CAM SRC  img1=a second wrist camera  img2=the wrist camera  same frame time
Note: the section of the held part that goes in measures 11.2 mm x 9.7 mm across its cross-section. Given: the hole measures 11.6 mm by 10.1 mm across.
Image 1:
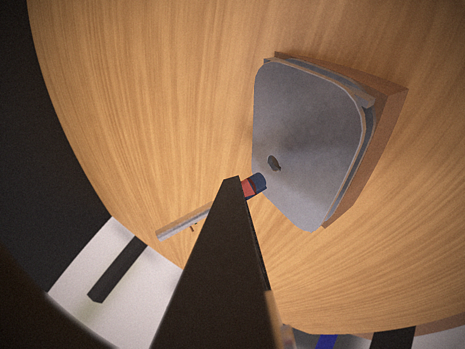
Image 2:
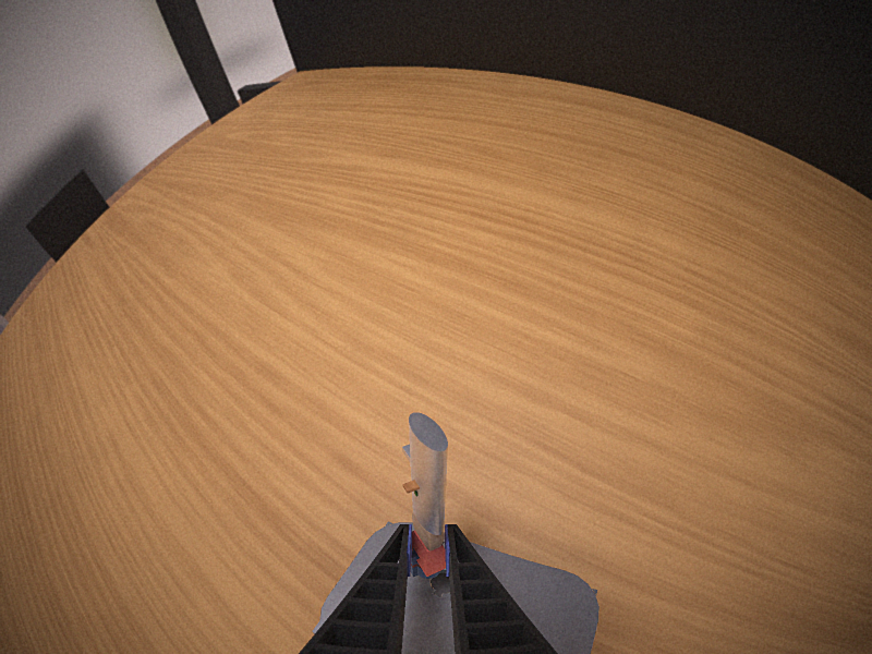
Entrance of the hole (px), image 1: (272, 163)
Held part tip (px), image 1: (261, 179)
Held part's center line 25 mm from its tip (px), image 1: (226, 199)
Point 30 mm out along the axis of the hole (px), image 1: (232, 184)
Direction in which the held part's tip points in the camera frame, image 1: [0.84, -0.44, 0.32]
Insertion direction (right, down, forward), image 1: [0.83, -0.42, 0.37]
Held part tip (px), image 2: (428, 567)
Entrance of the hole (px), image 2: (444, 580)
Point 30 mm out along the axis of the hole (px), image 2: (450, 544)
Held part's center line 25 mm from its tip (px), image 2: (427, 531)
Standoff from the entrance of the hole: 10.2 mm
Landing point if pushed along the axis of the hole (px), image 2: (427, 578)
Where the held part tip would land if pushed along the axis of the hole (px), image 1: (273, 172)
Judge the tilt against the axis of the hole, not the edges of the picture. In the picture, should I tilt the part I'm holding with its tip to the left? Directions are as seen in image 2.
Yes
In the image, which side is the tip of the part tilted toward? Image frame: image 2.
Right
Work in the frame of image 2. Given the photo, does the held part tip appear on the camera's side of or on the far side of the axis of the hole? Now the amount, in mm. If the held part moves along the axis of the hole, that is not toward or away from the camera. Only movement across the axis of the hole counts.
0.1 mm to the far side
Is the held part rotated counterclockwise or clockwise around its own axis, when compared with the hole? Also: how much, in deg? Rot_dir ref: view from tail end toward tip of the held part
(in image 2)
38 degrees clockwise
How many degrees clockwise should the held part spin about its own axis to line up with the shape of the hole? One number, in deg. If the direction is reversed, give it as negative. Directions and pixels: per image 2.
-38
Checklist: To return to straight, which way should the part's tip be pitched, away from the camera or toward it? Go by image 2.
The tip should be pitched 2° away from the camera.
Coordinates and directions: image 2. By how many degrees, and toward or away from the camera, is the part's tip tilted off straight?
2 degrees, toward the camera.
